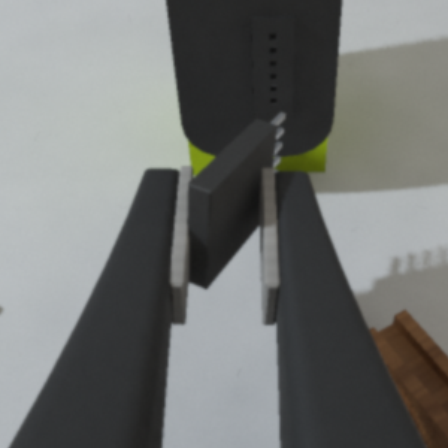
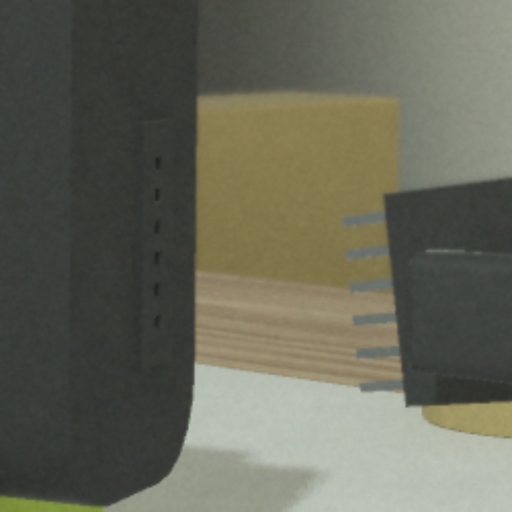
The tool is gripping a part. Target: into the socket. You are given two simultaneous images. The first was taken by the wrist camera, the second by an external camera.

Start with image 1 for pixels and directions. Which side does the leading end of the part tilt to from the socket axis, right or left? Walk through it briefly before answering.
Leading end at [278, 151]
30 mm back along its center line: [207, 228]
If it were straight, that would be at [285, 262]
The difference has a component of 75.5 px left
At about 5.65 px/mm, that's 75.5 / 5.65 = 13.4 mm
Its tail end leans asin(13.4 / 30) = 27° that way, so its leading end points right
So: Right
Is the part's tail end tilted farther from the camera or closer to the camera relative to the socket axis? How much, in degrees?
Closer, 13 degrees
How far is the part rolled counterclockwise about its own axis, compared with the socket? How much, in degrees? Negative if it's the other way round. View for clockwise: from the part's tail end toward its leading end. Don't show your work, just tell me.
-4
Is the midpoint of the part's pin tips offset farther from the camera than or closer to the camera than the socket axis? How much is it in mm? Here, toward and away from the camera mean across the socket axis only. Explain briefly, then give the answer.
Image 1: leading end at [278, 151], socket at [273, 70]
Image 2: leading end at [354, 304], socket at [157, 243]
Let g be the gap along the axis, d the offset away from image 1's camera, and s the offset to the right in image 1
s ≈ 0.1 mm
In image 1 it looks 16.8 mm out along the axis: 0.57 g + 0.82 d = 16.8
In image 2 it looks 21.0 mm out along the axis: 0.94 g + 0.06 d + 0.35 s = 21.0
Solving: g = 22.0 mm, d = 5.2 mm
So: Farther, 5.2 mm
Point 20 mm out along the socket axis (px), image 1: [276, 126]
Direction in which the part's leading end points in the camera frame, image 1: [0.41, -0.48, 0.77]
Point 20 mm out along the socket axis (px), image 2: [335, 254]
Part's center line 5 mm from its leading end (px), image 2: [388, 300]
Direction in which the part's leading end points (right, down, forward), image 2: [-0.54, 0.16, 0.82]
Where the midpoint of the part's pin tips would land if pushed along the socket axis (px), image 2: [158, 290]
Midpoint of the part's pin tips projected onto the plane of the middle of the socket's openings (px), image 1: [275, 89]
